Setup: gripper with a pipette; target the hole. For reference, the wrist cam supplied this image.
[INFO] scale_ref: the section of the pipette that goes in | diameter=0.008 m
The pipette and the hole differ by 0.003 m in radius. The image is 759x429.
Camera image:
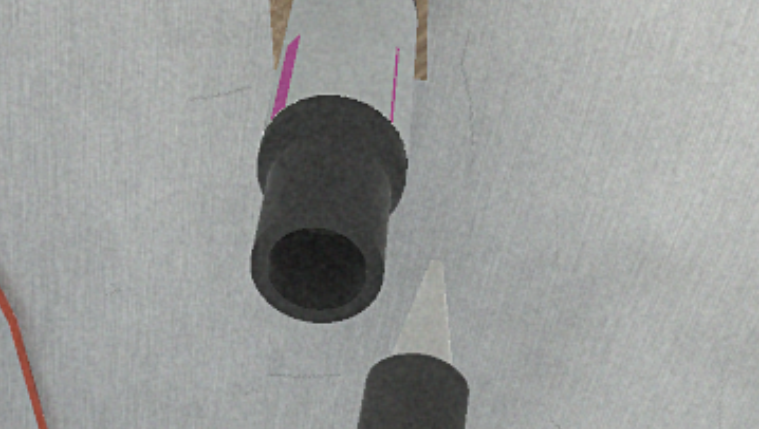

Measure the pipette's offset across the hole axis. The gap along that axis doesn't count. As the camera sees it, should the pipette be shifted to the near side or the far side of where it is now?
the far side
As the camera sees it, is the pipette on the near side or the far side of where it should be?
the near side
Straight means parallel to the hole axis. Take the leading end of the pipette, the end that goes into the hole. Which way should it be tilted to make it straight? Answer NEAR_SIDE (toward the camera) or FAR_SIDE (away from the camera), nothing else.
FAR_SIDE
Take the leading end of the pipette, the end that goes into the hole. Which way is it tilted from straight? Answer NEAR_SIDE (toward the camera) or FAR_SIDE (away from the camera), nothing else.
NEAR_SIDE
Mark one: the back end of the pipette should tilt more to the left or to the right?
right
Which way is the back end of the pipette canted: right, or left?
It's canted left.
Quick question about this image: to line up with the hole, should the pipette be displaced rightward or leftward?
It should be displaced leftward.
